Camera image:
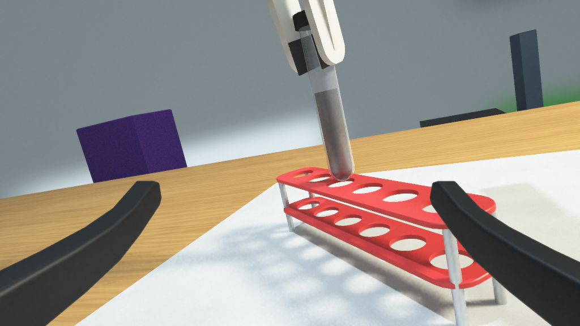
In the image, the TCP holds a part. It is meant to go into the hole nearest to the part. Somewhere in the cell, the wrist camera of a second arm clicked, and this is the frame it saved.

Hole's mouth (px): (340, 182)
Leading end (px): (343, 179)
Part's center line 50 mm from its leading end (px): (329, 107)
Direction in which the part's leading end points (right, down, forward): [0.22, 0.96, 0.17]
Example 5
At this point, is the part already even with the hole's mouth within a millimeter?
Yes
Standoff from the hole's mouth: 0.2 mm
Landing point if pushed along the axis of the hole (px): (344, 180)
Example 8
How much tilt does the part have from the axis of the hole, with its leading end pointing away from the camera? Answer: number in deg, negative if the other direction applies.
0
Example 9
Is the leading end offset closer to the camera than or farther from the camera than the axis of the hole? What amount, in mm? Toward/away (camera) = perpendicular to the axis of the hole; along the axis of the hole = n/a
Hard to tell from this view: probably between 5.0 mm closer and 6.0 mm farther. A closer look or another angle would help.
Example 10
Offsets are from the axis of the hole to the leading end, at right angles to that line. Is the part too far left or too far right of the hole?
right
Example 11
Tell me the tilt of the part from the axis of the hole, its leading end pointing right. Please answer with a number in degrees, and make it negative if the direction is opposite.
0
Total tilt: 1 deg
